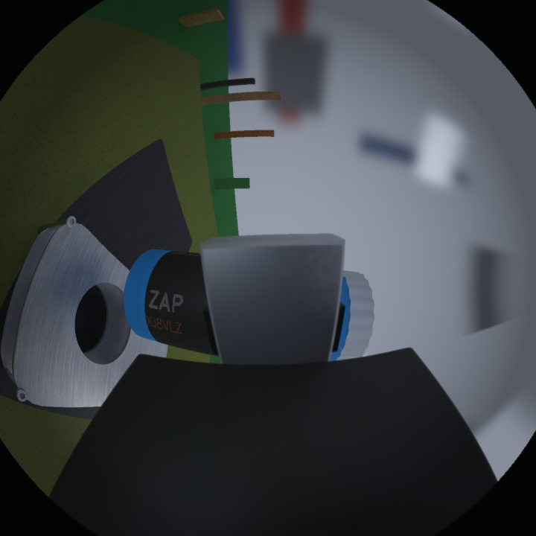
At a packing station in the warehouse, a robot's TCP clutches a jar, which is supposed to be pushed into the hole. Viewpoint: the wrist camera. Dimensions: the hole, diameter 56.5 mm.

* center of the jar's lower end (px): [150, 293]
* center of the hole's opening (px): [106, 324]
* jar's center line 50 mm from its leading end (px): [227, 306]
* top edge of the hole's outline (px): [112, 283]
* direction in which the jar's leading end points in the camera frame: [-0.99, -0.10, 0.04]
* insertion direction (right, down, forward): [-1.00, -0.04, 0.04]
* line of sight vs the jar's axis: 55°
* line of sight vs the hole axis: 43°
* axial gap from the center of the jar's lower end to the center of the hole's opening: 35.1 mm
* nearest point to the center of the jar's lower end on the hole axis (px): [144, 333]
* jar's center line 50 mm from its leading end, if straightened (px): [228, 300]
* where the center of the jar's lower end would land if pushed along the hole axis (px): [112, 288]

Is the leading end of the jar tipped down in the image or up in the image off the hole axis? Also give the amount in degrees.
up, 4°

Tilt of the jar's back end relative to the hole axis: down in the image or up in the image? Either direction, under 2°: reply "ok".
down

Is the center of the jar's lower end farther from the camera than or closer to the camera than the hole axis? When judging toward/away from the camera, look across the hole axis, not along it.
farther

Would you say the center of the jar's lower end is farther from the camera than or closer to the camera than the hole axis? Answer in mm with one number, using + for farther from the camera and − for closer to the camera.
1.8

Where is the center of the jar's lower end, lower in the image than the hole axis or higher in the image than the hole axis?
higher
